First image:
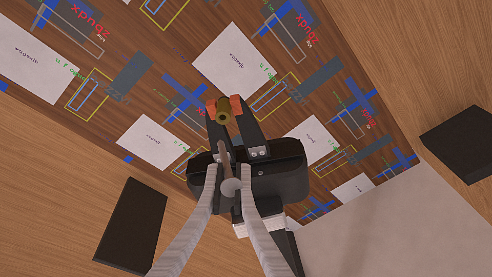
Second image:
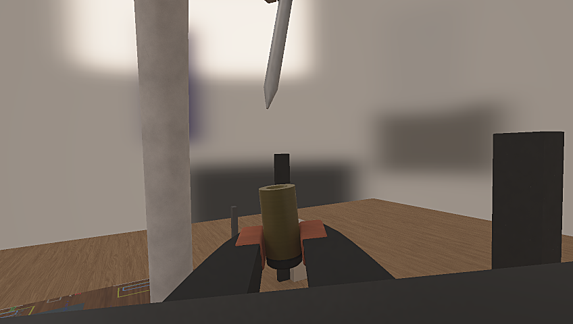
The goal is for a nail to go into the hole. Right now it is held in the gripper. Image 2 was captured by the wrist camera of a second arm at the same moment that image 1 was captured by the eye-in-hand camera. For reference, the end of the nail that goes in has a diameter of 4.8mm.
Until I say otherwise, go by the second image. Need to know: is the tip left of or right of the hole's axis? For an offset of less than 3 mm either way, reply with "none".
none
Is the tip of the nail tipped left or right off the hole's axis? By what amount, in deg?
15° left
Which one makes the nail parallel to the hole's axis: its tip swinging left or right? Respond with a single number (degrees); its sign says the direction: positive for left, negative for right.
-15
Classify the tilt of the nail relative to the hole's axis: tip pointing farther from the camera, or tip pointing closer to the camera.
Closer
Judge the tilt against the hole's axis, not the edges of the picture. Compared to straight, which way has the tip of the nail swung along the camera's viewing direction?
Toward the camera
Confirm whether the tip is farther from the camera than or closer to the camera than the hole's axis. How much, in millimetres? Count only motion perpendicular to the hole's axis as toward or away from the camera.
1.2 mm closer
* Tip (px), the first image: (219,139)
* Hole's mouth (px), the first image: (222,118)
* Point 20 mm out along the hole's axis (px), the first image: (220,133)
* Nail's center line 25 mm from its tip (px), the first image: (223,154)
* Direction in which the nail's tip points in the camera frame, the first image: [-0.19, -0.35, 0.92]
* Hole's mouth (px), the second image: (276,187)
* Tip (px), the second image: (267,108)
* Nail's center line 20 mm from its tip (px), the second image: (276,53)
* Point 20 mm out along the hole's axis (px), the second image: (270,128)
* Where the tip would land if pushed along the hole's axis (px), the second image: (275,187)
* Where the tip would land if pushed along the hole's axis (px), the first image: (222,119)
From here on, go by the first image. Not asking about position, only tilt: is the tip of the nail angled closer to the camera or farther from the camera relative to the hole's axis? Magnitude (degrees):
18° farther
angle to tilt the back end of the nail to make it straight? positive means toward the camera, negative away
-18°
